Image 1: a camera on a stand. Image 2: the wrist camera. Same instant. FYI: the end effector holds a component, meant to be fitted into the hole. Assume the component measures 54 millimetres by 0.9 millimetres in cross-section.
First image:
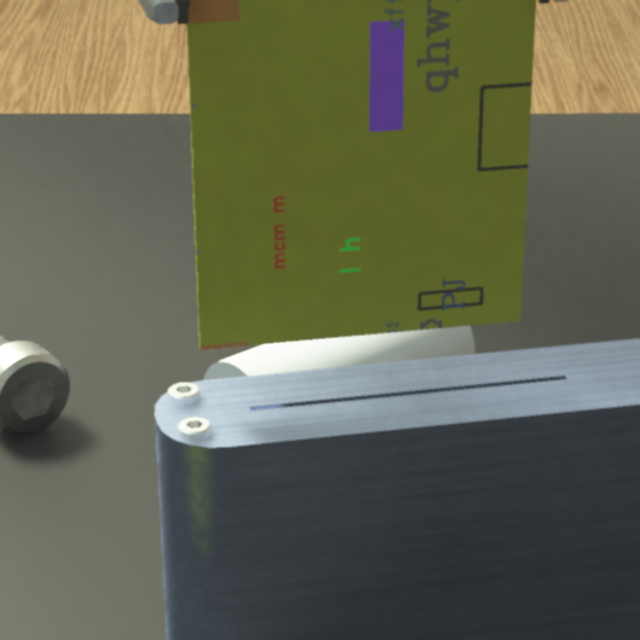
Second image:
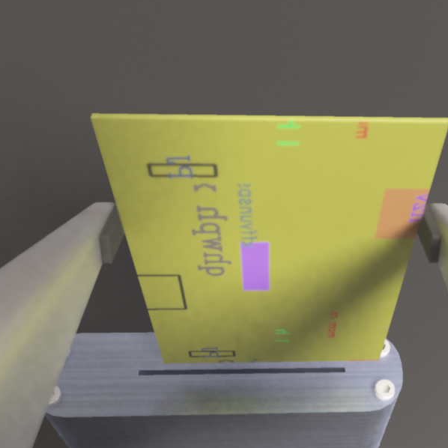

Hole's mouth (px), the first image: (410, 392)
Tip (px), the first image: (362, 334)
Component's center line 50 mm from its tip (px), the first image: (364, 41)
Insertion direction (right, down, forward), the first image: [-0.02, 0.87, 0.49]
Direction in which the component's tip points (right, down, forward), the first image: [-0.02, 0.87, 0.49]
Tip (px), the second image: (272, 360)
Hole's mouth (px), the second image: (243, 371)
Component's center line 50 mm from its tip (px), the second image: (273, 250)
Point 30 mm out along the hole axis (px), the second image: (238, 317)
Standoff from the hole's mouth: 11 mm
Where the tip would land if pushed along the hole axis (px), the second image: (272, 378)
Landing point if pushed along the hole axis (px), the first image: (362, 391)
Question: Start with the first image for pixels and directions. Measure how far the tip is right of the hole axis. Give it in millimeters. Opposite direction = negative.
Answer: -8
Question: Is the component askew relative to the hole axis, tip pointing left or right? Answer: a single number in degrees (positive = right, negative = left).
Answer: 0
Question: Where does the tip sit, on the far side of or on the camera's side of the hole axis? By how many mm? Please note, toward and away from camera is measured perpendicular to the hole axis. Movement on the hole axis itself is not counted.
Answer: 0 mm
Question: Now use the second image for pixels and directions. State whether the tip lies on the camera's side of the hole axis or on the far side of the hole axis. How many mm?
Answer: Camera's side, 2 mm
